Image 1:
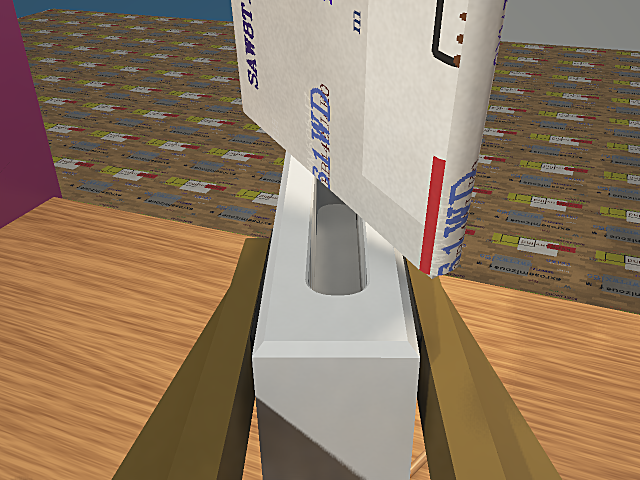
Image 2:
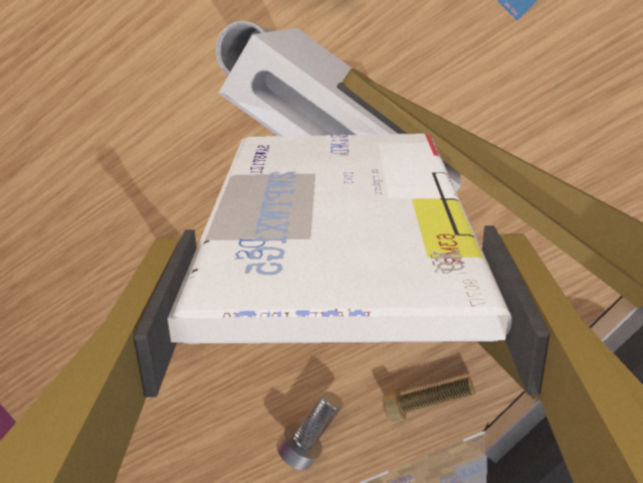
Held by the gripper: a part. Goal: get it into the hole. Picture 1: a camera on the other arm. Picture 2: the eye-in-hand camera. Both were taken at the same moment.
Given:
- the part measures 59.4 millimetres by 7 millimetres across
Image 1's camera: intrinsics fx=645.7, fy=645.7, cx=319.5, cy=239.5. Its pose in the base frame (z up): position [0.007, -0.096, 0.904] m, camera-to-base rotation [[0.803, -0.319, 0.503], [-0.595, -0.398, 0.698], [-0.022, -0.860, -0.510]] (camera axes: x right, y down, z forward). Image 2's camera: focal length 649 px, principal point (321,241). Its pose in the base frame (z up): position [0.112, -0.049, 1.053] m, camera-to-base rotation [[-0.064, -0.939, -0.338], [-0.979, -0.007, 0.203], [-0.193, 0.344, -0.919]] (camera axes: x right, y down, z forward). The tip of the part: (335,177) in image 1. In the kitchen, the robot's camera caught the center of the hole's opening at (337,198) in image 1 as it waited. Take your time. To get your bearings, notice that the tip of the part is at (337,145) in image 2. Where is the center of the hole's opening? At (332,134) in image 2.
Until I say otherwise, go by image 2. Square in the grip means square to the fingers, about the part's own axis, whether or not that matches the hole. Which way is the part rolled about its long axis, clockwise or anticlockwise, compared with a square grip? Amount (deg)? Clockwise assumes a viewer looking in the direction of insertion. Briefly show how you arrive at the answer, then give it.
Across its leading end, its midline runs from (245,146) to (430,143)
Square in the fingers, that would run from (245,146) to (430,143)
So it's rolled about 0°
Final answer: 0 degrees

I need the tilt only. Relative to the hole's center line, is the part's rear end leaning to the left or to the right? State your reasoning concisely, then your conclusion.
Leading end at (337,145)
50 mm back along its center line: (338,209)
If it were straight, that would be at (303,187)
The difference has a component of 34.2 px to the right
At about 4.04 px/mm, that's 34.2 / 4.04 = 8.5 mm
Its rear end leans asin(8.5 / 50) = 10° that way, so its leading end points to the left
Final answer: right

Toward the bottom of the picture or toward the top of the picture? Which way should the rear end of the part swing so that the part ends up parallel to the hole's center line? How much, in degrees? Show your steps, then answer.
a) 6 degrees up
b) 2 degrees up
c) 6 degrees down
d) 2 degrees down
Leading end at (337,145)
50 mm back along its center line: (338,209)
If it were straight, that would be at (303,187)
The difference has a component of 22.0 px toward the bottom of the picture
At about 3.96 px/mm, that's 22.0 / 3.96 = 5.6 mm
Its rear end leans asin(5.6 / 50) = 6° that way, so its leading end points toward the top of the picture
Final answer: a

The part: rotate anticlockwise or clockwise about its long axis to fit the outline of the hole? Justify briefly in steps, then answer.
Across its leading end, its midline runs from (245,146) to (430,143)
Matched to the hole, that would run from (258,94) to (411,193)
So it's rolled about 35° anticlockwise
Final answer: clockwise

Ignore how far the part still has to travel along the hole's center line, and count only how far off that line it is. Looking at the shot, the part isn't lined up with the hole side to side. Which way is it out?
Right

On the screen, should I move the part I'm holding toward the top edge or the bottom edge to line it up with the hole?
top

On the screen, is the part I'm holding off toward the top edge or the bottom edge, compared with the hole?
bottom
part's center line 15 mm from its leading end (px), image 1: (336,103)
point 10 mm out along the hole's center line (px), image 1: (337,148)
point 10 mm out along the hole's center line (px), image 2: (326,140)
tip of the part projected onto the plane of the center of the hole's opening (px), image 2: (340,141)
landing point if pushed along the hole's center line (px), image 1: (335,206)

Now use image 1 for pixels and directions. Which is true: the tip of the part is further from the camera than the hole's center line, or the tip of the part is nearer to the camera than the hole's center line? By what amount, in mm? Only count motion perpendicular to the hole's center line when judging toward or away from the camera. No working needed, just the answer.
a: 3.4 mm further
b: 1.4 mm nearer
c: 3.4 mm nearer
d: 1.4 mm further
c

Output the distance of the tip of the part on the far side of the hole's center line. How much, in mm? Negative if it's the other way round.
-3.4
